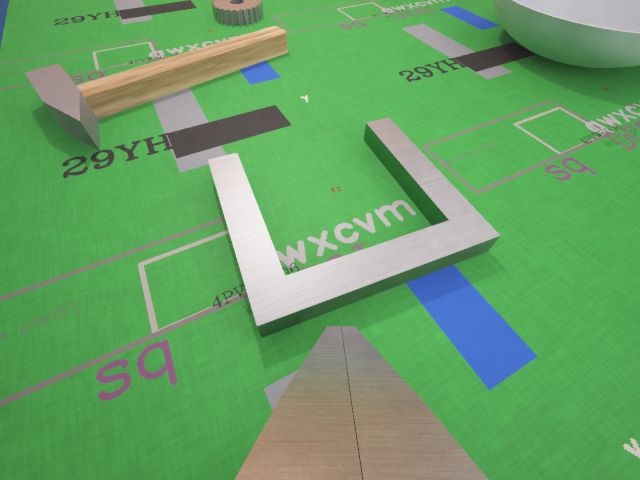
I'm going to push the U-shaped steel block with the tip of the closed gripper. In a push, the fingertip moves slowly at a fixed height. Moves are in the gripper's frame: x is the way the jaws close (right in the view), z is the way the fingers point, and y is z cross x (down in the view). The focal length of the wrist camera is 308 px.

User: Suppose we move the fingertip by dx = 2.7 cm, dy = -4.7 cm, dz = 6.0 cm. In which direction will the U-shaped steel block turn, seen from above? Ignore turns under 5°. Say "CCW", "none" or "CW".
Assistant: CCW
